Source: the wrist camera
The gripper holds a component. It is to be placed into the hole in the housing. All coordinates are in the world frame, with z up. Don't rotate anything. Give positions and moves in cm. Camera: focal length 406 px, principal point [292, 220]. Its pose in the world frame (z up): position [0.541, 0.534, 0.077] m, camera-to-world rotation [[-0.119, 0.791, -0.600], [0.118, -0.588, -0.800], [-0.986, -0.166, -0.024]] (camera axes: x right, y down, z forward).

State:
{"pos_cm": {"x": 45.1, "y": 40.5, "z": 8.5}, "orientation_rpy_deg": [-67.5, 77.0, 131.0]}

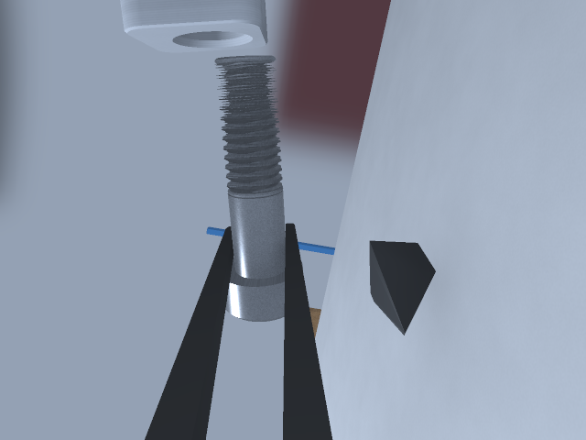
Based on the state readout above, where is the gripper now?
{"x": 45.1, "y": 40.5, "z": 8.5}
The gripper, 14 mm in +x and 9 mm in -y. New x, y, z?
{"x": 46.5, "y": 39.6, "z": 8.5}
